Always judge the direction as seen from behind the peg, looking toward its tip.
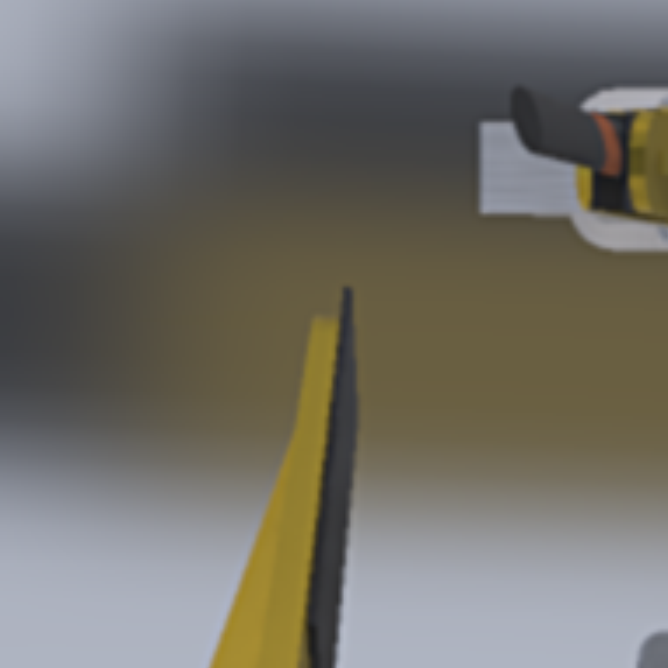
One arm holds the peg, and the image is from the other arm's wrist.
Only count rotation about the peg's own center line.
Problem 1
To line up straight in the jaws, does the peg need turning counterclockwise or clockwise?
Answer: Counterclockwise
